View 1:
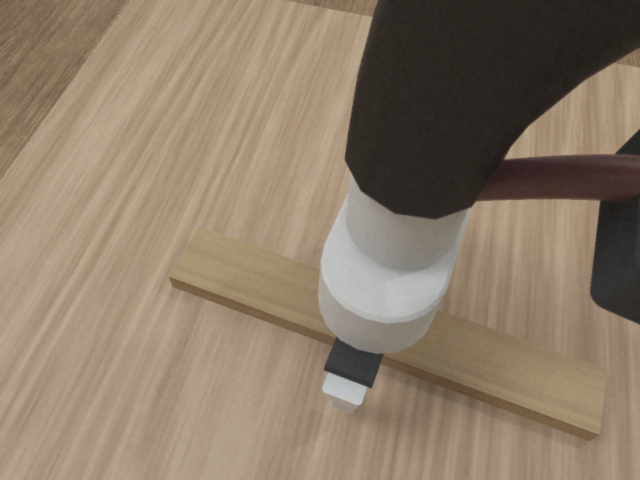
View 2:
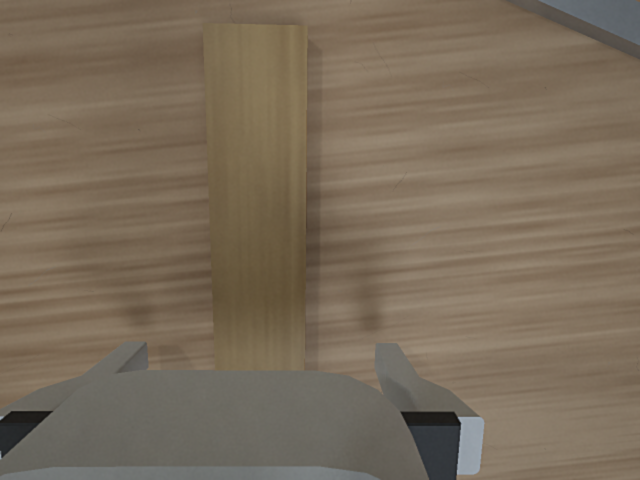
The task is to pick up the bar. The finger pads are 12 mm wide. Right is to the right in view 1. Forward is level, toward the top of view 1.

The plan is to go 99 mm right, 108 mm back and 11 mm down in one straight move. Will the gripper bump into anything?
Yes.
